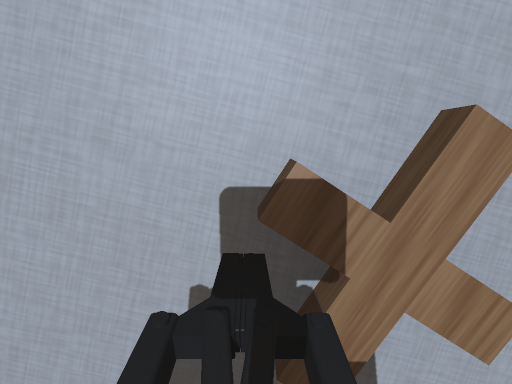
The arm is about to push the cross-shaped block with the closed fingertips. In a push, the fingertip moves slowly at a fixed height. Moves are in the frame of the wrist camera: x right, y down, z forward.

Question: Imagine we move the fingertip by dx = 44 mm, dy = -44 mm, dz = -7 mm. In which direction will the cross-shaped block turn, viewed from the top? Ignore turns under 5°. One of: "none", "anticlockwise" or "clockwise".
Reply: clockwise

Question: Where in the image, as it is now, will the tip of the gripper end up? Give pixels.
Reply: (369, 139)

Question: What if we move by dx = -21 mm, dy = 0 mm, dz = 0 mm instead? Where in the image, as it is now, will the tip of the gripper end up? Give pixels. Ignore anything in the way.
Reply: (186, 264)

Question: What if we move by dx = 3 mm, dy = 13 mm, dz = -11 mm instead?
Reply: (251, 311)

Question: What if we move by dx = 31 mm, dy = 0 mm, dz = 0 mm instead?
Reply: (328, 263)

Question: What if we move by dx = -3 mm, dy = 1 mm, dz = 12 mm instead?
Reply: (236, 258)
